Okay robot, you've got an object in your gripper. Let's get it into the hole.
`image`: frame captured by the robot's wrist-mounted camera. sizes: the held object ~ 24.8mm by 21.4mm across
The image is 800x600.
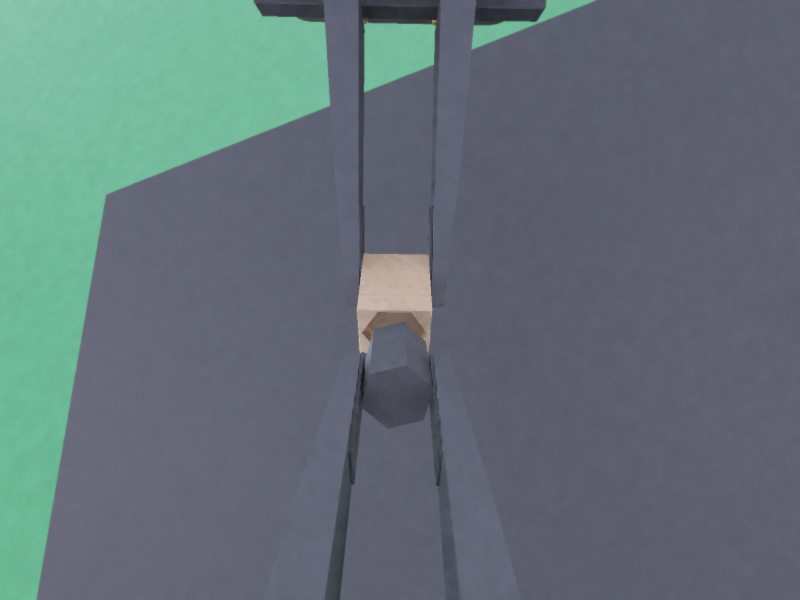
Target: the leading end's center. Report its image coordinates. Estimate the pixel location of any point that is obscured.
[395, 349]
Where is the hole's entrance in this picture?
[394, 333]
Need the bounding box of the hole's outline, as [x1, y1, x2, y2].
[363, 312, 425, 352]
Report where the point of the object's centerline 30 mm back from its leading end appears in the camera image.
[396, 389]
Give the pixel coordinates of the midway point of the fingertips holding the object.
[396, 367]
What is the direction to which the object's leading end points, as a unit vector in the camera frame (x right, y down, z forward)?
[-0.02, -0.35, 0.94]
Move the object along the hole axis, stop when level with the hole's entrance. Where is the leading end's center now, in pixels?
[396, 338]
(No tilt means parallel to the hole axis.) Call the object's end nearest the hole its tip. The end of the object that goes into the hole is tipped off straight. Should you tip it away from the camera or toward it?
toward
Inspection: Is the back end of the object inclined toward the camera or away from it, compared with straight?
The back end is inclined 21° toward the camera.
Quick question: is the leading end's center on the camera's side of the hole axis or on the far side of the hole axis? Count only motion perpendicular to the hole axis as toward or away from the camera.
Far side
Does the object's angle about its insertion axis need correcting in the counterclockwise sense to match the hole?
No.
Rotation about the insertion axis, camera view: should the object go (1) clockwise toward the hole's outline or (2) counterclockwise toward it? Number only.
1
